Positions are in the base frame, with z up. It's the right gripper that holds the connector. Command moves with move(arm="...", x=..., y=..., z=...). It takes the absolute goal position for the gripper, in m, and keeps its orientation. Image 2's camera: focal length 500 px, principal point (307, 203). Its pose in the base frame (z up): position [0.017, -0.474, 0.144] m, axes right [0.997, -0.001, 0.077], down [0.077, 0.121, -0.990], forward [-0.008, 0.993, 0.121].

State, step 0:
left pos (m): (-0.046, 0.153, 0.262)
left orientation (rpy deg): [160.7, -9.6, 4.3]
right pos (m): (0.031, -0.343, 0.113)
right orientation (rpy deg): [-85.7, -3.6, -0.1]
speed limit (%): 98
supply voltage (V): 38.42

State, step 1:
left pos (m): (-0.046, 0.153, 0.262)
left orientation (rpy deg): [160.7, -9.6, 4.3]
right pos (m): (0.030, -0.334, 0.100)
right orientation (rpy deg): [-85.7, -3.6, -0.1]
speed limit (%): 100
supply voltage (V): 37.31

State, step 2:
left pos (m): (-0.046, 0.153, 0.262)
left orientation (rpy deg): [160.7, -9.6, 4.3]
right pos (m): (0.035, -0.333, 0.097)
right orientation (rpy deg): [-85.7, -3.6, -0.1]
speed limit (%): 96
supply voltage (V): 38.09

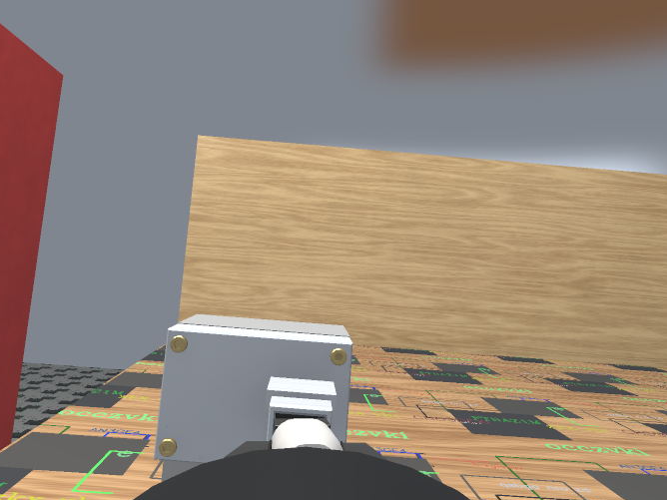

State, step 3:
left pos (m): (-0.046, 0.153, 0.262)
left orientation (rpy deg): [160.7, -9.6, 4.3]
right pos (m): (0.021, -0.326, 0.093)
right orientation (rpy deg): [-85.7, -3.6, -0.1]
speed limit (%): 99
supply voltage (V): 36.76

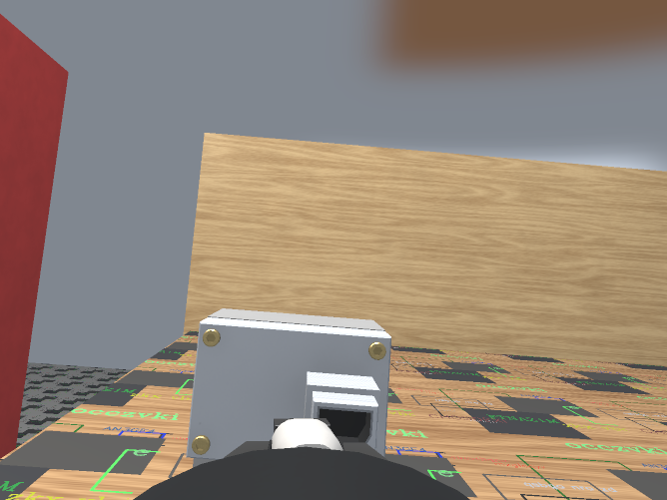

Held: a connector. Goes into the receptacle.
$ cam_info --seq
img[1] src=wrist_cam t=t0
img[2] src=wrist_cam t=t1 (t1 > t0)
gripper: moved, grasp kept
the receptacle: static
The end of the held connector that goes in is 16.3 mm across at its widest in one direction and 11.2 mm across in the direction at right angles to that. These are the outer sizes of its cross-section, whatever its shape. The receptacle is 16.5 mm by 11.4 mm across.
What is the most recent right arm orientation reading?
[-85.7, -3.6, -0.1]

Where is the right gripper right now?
(0.021, -0.326, 0.093)
